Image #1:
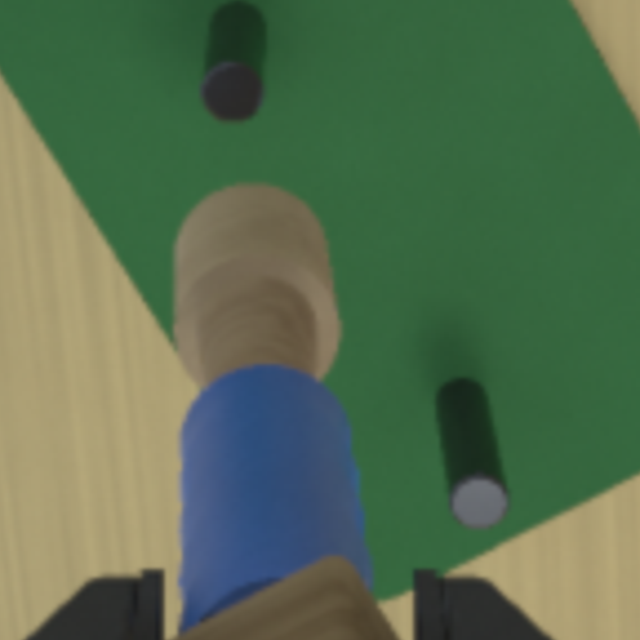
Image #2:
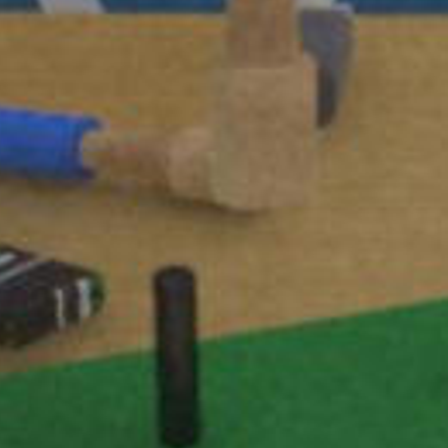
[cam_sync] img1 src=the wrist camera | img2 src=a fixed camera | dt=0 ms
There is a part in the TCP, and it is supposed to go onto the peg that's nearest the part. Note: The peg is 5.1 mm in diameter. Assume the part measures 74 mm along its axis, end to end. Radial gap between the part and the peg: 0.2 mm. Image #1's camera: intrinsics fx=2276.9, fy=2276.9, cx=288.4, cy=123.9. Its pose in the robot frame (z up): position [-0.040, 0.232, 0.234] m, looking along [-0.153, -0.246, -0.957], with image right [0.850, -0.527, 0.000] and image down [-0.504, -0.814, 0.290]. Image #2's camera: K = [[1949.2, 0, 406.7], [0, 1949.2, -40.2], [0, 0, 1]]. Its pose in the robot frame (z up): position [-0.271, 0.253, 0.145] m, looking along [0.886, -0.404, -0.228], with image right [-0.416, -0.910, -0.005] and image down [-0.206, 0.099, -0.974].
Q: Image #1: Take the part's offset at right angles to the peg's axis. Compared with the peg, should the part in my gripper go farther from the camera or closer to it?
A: It should go closer to the camera.

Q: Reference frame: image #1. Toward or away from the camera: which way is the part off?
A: Away from the camera

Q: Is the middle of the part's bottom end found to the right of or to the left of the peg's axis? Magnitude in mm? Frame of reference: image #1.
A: right, 2.3 mm

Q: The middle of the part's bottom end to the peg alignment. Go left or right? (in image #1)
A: left

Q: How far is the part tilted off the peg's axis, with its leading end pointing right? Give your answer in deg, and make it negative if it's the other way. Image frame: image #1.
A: -2.5

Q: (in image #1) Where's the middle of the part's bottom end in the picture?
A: [251, 254]

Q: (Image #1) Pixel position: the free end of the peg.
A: [232, 93]

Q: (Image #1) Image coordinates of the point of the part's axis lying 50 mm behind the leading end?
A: [275, 568]

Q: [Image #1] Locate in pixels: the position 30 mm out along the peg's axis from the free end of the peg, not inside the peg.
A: [221, 218]

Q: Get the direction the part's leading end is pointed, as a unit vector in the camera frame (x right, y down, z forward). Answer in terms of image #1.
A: [-0.04, -0.30, 0.95]

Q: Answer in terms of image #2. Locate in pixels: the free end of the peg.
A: [174, 272]

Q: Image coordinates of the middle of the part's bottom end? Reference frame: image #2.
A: [263, 195]

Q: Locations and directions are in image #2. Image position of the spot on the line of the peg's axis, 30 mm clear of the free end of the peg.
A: [165, 17]

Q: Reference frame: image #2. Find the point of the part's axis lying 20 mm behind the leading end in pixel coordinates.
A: [262, 22]

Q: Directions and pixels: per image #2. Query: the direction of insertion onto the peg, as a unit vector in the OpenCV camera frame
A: [0.01, 0.97, 0.23]

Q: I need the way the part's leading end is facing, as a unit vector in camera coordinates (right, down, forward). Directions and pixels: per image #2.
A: [-0.01, 0.98, 0.19]

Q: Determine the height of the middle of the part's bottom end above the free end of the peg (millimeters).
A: 9.1 mm

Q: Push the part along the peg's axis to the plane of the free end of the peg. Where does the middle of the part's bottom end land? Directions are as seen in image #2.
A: [264, 270]

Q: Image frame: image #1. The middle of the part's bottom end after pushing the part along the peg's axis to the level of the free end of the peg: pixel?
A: [253, 215]

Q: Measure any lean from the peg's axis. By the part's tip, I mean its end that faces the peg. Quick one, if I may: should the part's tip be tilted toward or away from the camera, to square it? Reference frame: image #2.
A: Away
